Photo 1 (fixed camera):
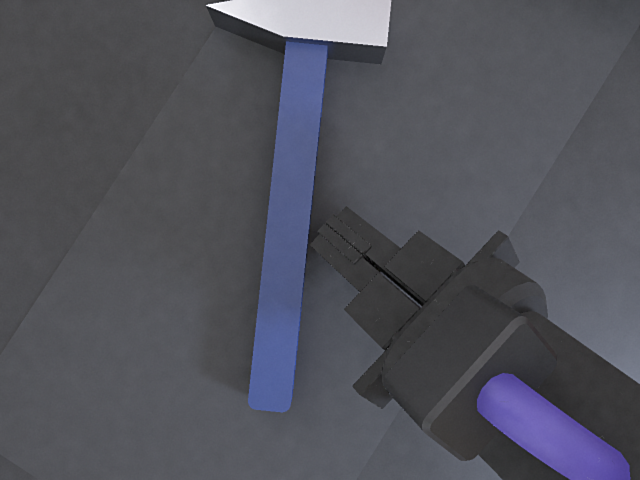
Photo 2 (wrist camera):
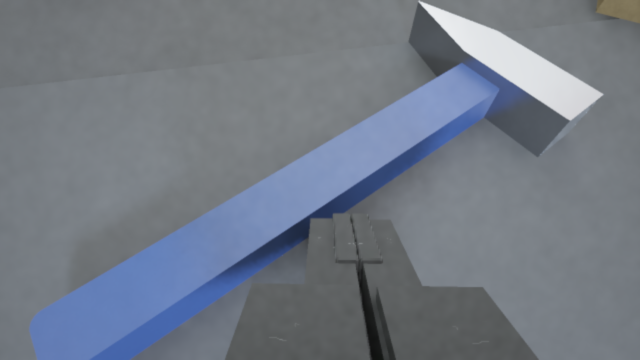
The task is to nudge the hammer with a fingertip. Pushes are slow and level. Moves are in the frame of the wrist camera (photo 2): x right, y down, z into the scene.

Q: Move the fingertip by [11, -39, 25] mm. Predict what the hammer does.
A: It slides, and turns clockwise by about 20° (seen from above).

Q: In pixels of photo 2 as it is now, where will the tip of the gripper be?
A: [369, 141]

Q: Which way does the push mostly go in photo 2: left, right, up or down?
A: up

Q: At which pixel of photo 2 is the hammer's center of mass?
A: [479, 90]
